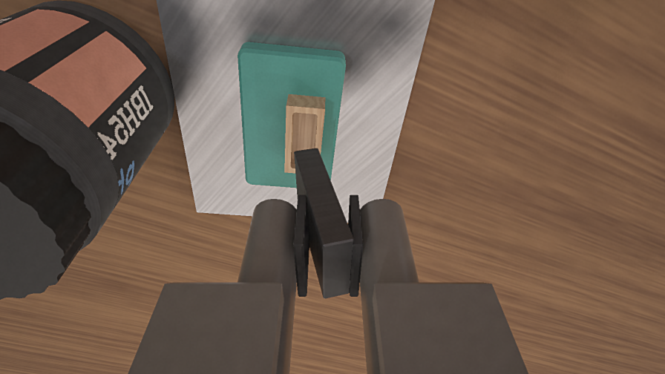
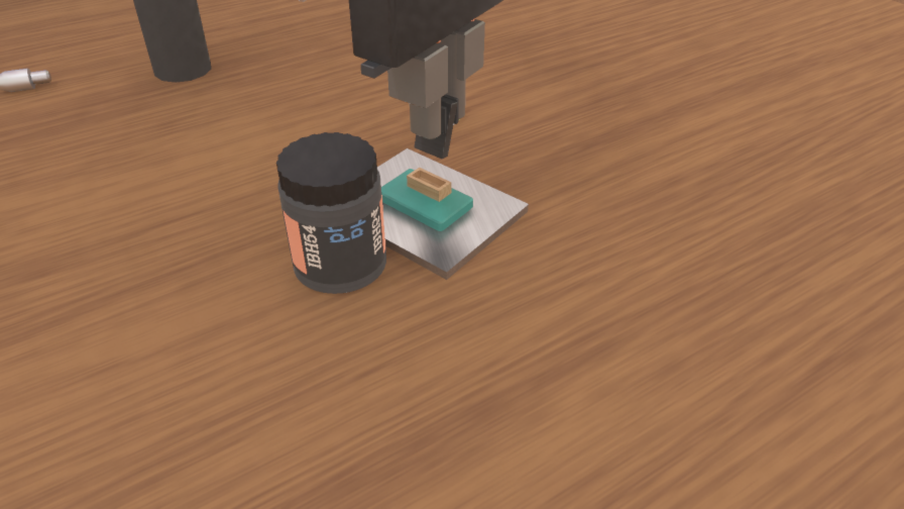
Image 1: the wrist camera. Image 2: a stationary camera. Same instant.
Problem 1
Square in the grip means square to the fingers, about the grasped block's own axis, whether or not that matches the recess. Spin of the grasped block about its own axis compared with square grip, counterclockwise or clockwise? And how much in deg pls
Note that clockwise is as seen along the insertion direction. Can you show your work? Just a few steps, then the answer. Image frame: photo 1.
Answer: Across its tip, its midline runs from [295, 179] to [318, 175]
Square in the fingers, that would run from [295, 179] to [318, 175]
So it's rolled about 0°
=> 0 degrees

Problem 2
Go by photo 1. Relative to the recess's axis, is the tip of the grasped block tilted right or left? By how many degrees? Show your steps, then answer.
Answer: Tip at [307, 177]
30 mm back along its center line: [332, 256]
If it were straight, that would be at [301, 256]
The difference has a component of 31.2 px right
At about 4.21 px/mm, that's 31.2 / 4.21 = 7.4 mm
Its tail end leans asin(7.4 / 30) = 14° that way, so its tip points left
=> Left, 14 degrees

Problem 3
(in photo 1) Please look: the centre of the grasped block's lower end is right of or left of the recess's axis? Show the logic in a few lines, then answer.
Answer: Tip at [307, 177], recess at [303, 142]
Gap along the axis ≈ 18.5 mm
Pushed straight in, it lands at [309, 143]
Its miss has a component of 6.2 px right
Scale that way ≈ 2.98 px/mm
Offset = 6.2 / 2.98 = 2.1 mm
=> Right

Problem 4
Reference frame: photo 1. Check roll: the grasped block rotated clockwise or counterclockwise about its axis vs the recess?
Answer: Counterclockwise
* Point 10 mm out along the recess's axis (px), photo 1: [301, 160]
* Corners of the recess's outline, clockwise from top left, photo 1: [292, 112], [318, 114], [313, 170], [290, 168]
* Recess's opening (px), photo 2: [428, 178]
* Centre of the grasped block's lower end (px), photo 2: [430, 152]
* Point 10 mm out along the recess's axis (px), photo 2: [428, 165]
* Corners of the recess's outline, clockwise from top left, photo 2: [411, 175], [419, 169], [446, 182], [438, 188]
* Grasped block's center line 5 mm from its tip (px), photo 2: [432, 144]
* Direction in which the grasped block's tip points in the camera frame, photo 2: [-0.17, 0.85, 0.50]
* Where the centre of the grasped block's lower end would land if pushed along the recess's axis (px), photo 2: [431, 177]

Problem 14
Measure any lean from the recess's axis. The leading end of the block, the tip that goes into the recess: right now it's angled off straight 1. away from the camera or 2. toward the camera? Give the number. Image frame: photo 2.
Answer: 2

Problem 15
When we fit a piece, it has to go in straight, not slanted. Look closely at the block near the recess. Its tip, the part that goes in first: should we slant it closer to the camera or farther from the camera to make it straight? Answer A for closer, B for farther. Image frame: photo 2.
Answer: B

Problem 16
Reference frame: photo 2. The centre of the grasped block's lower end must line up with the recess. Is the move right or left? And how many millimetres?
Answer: Left, 1.4 mm

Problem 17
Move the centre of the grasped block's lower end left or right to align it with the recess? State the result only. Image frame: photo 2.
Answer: Left
